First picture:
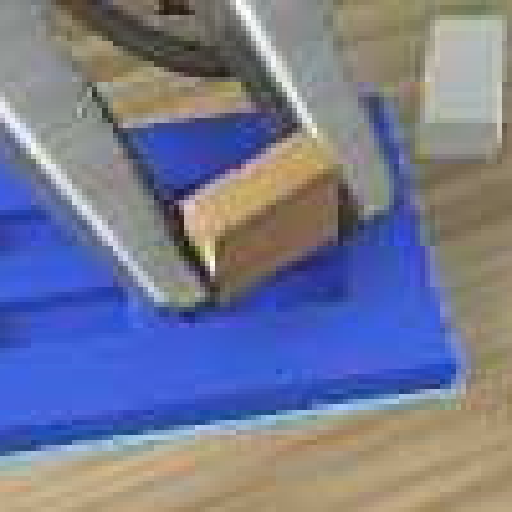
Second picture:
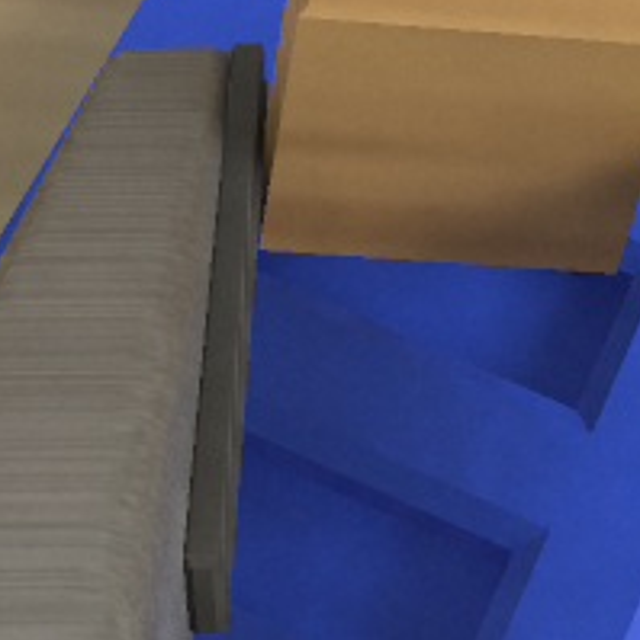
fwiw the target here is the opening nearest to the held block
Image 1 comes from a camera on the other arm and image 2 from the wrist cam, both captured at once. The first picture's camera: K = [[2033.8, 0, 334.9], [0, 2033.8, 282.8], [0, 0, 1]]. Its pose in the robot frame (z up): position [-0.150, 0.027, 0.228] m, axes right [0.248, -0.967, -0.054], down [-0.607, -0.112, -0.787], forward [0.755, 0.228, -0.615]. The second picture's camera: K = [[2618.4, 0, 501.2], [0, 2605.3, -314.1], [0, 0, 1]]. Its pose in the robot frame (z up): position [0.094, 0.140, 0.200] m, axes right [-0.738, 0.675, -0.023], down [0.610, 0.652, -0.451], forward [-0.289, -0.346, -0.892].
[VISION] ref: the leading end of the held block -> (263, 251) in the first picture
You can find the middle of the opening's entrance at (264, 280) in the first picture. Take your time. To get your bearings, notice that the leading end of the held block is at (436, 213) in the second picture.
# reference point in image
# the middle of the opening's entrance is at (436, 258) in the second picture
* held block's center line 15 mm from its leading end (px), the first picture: (261, 201)
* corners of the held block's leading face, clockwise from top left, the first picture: (194, 268), (306, 201), (332, 234), (219, 302)
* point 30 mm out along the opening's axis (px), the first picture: (253, 133)
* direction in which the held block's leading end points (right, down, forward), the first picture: [-0.01, 0.45, 0.89]
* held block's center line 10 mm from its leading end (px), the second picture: (462, 101)
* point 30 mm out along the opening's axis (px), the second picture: (455, 13)
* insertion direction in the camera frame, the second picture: [-0.05, 0.59, 0.80]
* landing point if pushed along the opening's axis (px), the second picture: (432, 257)
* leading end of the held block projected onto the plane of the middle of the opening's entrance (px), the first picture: (265, 279)

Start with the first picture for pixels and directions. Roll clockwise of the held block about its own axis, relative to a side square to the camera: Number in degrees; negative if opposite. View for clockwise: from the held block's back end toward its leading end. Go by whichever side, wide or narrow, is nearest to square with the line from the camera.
-31

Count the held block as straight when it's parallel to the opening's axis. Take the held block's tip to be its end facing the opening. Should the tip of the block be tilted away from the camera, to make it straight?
No

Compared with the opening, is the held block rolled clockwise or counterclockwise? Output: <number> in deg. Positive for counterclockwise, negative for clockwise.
25

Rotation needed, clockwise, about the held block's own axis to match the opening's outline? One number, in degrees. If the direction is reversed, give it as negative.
25

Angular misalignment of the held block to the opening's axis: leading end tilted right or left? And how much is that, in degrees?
1 degree left
